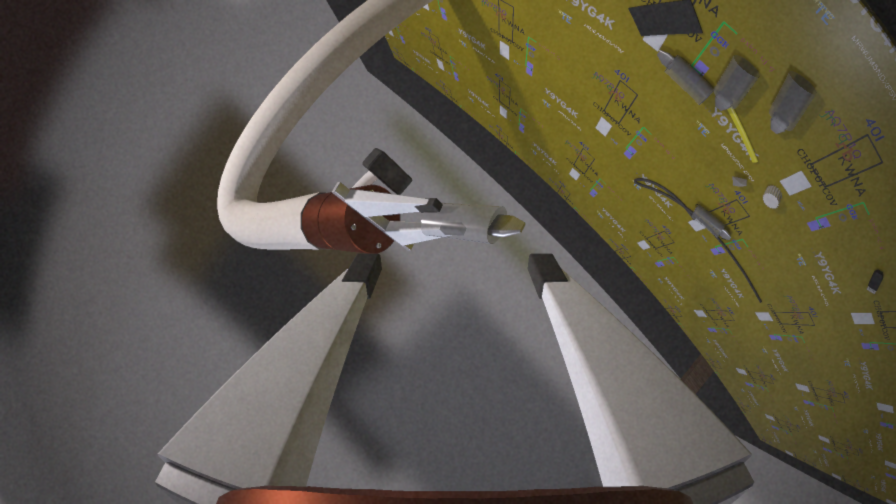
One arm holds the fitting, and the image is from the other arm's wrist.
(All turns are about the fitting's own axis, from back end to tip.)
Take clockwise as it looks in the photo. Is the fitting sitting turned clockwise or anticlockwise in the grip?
clockwise

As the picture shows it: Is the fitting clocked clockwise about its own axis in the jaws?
yes

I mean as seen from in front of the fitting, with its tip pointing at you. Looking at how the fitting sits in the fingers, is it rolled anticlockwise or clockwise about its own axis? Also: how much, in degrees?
20 deg clockwise

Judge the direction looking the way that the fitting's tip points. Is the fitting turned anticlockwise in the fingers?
yes
